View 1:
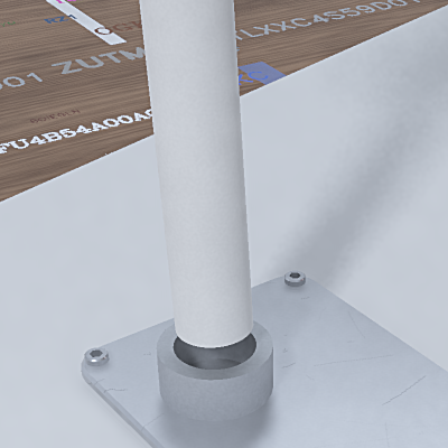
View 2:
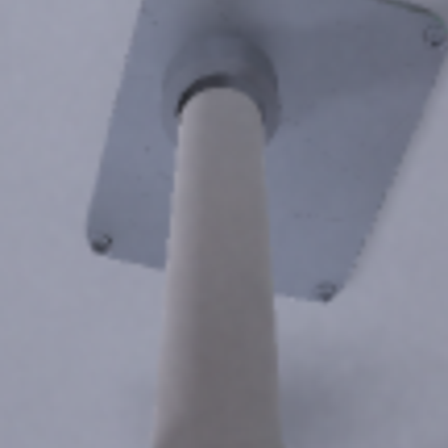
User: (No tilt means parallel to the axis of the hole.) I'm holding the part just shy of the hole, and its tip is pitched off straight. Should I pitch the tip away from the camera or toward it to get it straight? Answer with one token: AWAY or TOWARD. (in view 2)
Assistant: TOWARD
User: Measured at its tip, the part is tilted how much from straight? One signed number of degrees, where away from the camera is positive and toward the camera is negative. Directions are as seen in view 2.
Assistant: +2°
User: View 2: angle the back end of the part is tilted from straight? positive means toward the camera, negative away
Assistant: +2°
